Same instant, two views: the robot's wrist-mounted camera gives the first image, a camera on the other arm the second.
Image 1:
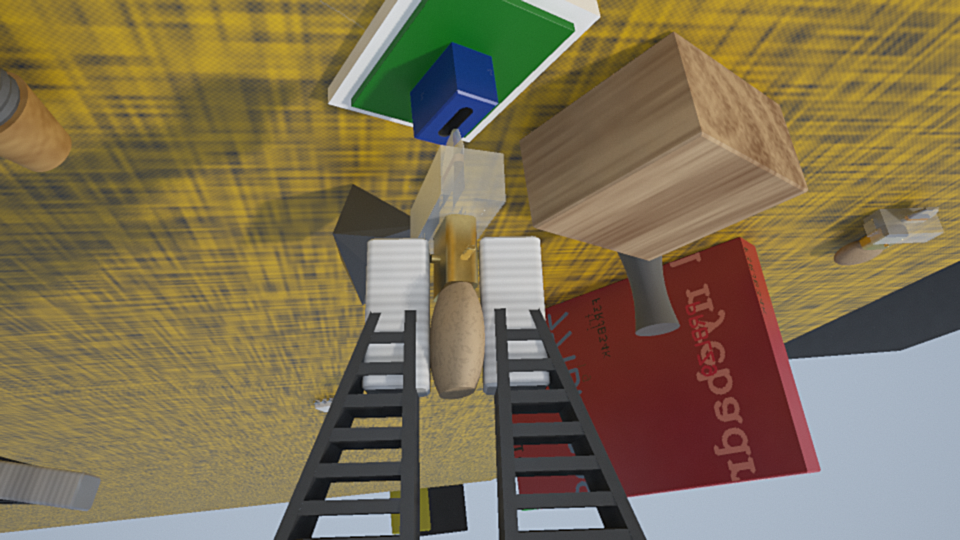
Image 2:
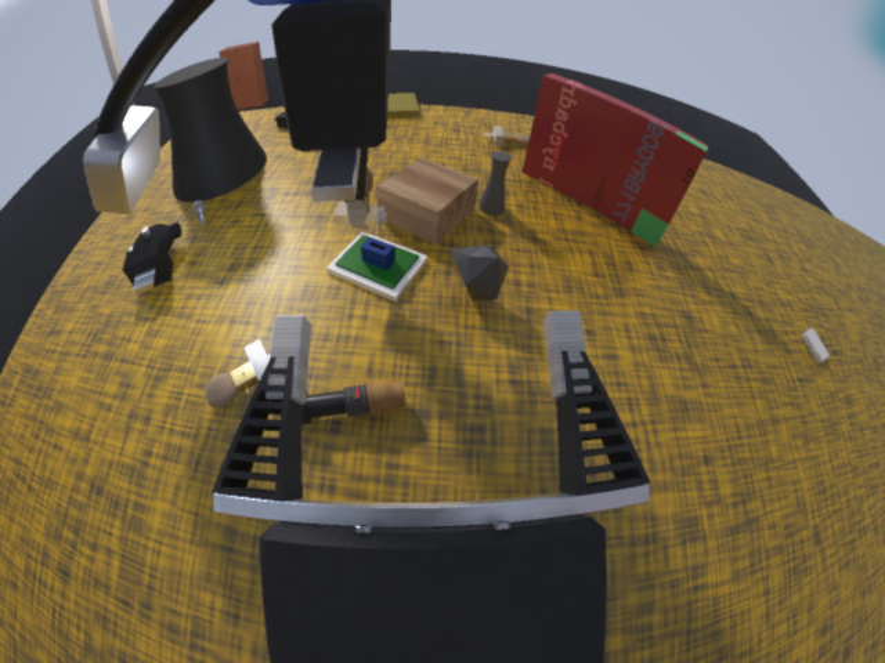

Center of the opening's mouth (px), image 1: (455, 122)
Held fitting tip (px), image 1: (452, 137)
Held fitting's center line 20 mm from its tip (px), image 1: (454, 230)
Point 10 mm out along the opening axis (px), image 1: (459, 163)
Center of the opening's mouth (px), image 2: (377, 245)
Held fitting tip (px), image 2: (361, 236)
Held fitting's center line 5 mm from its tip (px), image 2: (360, 229)
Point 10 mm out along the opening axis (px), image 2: (376, 233)
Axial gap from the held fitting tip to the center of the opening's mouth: 9.3 mm
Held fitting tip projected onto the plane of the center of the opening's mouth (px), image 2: (362, 248)
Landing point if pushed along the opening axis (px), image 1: (448, 97)
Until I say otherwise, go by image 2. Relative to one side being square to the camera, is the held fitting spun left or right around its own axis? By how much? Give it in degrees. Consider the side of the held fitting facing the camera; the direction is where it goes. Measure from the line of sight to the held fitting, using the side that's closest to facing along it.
Unclear from this view: probably between 33° left and 4° left. A closer look or another angle would help.
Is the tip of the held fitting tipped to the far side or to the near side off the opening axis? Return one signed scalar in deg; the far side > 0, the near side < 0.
5
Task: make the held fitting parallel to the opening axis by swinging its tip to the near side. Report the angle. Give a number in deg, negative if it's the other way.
5
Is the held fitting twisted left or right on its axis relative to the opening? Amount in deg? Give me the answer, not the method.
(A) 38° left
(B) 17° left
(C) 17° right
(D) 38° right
C
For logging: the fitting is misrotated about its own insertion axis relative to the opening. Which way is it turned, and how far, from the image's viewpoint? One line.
counterclockwise 17 degrees
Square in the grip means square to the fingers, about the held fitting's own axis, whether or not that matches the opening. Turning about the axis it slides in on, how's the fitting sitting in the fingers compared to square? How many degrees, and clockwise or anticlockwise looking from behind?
15 degrees clockwise
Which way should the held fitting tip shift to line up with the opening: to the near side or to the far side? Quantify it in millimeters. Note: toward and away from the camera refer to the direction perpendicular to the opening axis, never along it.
0.5 mm to the far side
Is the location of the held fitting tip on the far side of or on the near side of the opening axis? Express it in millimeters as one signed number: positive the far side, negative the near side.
-0.5
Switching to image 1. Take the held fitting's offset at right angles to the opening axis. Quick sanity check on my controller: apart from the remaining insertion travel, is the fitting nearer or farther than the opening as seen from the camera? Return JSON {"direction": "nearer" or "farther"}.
{"direction": "nearer"}
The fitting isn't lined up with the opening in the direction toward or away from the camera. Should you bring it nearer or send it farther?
Farther
